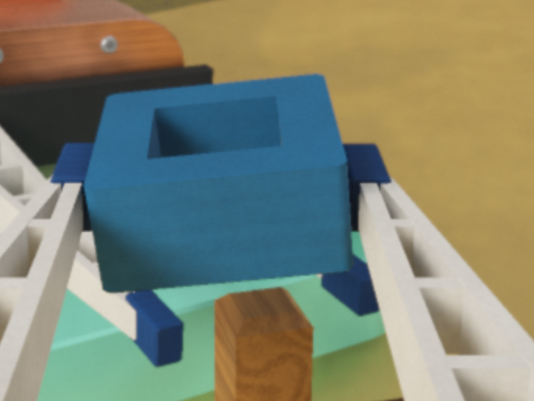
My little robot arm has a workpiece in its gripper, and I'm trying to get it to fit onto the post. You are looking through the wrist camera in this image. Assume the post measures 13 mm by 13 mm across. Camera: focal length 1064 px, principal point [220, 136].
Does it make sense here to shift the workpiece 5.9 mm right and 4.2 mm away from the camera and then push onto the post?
No. Swing the workpiece's upper end 6° right and 4° away from the camera, pivoting on its lower end. Roll it 15° counterclockwise, as seen from its upper end. Then make that move, and slide it straight on.

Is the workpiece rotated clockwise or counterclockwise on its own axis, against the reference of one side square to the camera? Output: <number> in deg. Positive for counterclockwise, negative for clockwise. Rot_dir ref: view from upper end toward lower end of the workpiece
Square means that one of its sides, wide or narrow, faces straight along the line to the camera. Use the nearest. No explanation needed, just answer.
-3

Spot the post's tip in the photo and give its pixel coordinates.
[263, 302]

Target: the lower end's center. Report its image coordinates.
[226, 223]

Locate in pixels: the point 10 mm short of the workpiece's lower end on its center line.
[219, 165]

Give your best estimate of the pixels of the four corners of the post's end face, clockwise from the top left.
[229, 293], [280, 286], [298, 311], [244, 319]

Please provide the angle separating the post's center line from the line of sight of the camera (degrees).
62

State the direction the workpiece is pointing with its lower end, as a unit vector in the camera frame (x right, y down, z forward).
[0.11, 0.91, 0.39]

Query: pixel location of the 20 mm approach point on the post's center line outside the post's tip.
[264, 189]

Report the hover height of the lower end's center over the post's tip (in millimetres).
15.9

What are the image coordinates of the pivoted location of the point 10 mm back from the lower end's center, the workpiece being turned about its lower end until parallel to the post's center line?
[226, 163]

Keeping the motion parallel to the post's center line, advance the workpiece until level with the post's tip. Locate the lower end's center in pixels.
[226, 314]

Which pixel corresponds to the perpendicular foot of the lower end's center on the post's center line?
[264, 213]
